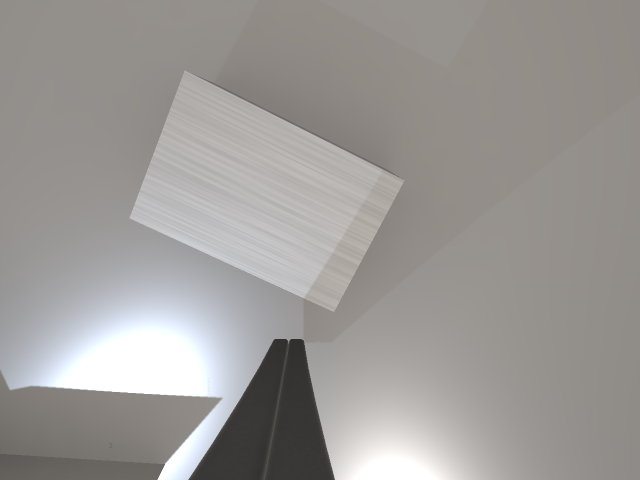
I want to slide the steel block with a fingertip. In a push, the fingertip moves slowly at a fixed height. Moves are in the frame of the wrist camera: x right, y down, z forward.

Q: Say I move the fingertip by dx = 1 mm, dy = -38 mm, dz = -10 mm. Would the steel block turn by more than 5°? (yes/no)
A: yes

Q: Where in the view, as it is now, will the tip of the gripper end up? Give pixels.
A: [290, 227]

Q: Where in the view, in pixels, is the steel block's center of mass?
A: [271, 192]
